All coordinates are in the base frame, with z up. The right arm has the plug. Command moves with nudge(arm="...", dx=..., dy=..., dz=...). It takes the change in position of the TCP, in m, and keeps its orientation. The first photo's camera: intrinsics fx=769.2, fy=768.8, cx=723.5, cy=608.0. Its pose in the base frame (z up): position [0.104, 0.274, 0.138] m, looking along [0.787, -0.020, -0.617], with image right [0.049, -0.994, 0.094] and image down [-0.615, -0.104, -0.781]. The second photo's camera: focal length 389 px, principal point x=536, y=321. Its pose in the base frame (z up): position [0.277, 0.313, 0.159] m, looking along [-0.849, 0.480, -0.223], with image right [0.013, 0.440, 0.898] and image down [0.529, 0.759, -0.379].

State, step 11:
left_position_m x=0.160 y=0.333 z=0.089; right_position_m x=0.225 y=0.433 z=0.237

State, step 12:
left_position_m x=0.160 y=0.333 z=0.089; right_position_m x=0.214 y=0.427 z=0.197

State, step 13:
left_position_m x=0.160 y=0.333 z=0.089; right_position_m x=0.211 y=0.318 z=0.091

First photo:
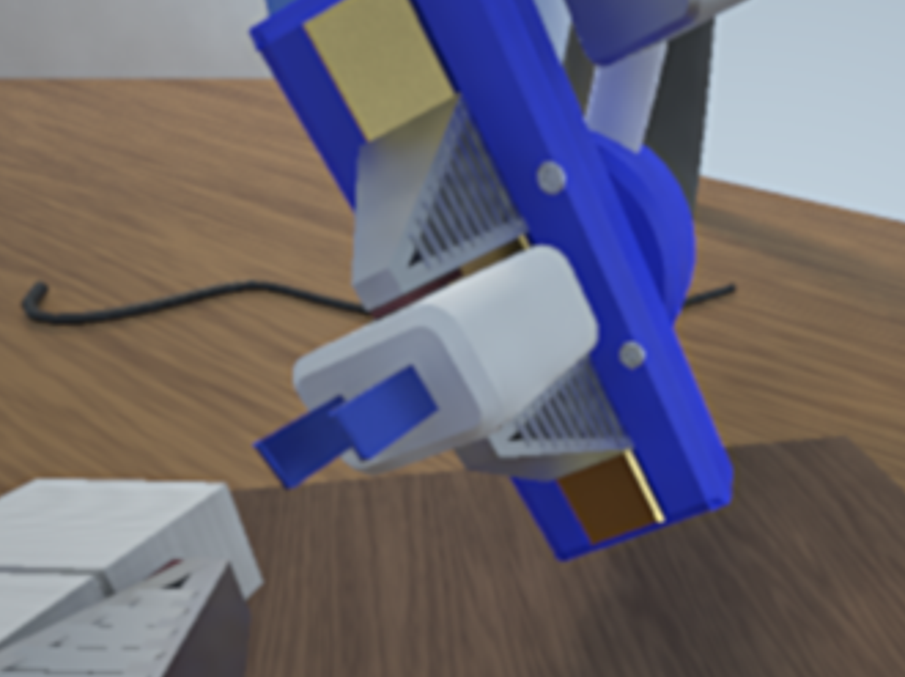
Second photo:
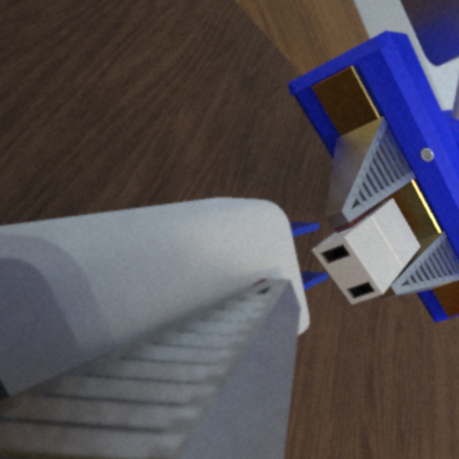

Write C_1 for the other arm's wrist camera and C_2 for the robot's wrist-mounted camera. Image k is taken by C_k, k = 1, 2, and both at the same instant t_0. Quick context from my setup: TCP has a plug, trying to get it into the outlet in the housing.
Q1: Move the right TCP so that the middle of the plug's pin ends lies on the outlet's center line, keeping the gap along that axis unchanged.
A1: nudge(arm="right", dx=0.000, dy=0.011, dz=-0.005)
